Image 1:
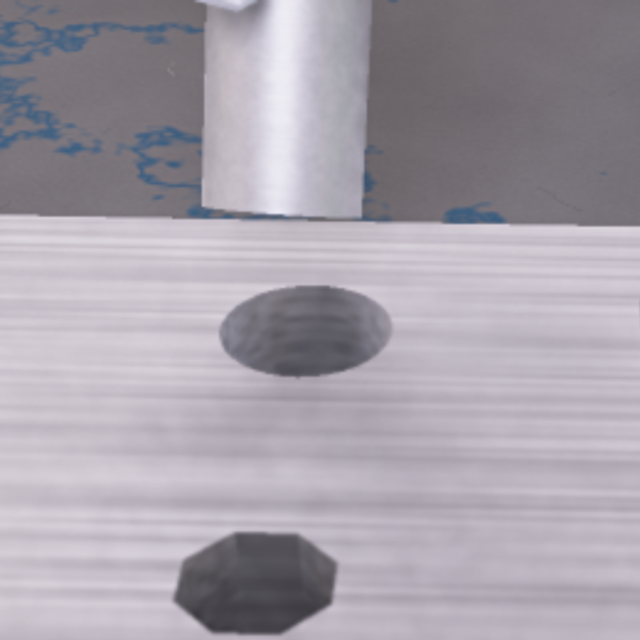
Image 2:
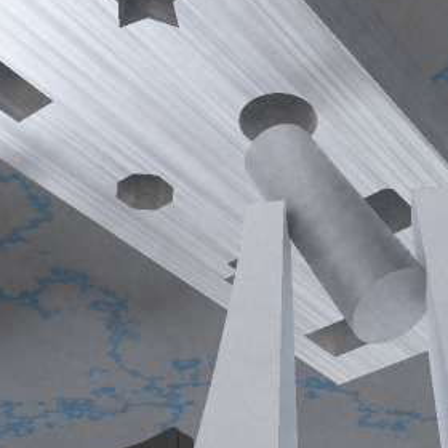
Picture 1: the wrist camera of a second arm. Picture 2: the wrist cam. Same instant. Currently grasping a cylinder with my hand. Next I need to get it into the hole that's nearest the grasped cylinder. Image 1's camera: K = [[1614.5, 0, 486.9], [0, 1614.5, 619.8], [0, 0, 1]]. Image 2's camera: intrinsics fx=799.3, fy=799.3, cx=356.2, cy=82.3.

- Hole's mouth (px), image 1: [306, 329]
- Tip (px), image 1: [282, 211]
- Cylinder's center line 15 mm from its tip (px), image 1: [288, 29]
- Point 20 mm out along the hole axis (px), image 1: [290, 120]
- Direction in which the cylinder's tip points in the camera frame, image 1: [-0.07, 0.96, 0.27]
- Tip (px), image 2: [278, 156]
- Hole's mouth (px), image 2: [278, 121]
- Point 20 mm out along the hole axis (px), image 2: [278, 199]
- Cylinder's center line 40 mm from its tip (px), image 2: [382, 291]
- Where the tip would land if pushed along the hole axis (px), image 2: [278, 114]
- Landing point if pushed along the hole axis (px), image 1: [291, 321]
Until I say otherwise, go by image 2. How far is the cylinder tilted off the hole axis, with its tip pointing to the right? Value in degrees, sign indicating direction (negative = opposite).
-23
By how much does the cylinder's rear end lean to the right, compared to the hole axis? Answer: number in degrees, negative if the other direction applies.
23
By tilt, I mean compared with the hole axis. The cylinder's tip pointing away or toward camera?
away
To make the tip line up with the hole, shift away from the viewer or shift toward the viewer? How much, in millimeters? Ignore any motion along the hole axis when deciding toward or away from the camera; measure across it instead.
Away, 1.9 mm
